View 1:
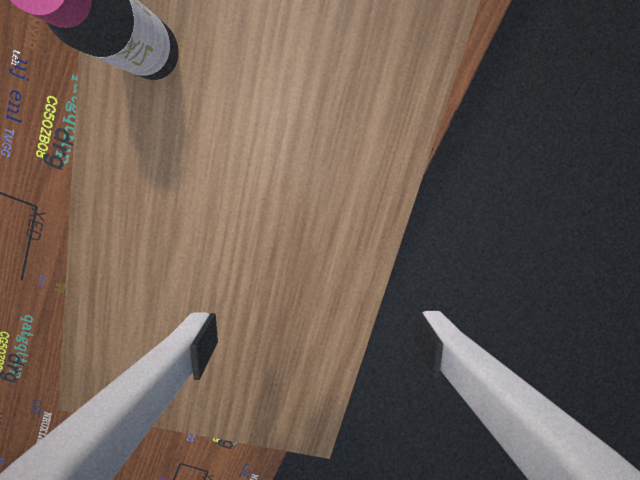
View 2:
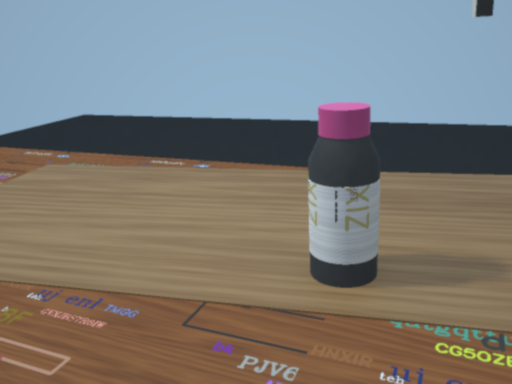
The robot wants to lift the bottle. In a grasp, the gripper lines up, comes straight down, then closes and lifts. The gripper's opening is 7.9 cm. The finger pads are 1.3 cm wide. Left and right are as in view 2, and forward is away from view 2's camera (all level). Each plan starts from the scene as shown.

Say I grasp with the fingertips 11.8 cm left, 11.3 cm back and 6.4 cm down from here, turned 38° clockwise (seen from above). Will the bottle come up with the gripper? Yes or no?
No

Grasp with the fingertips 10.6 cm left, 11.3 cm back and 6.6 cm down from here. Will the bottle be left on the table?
Yes.

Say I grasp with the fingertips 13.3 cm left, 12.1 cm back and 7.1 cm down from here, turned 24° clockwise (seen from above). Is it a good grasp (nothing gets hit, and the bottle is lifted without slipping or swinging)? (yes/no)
yes

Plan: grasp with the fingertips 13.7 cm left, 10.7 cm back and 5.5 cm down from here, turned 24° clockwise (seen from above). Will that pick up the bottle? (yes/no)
yes

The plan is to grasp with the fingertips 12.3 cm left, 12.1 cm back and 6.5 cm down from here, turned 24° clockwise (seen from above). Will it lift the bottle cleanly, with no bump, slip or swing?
No.

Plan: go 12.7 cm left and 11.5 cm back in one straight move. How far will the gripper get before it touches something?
All the way
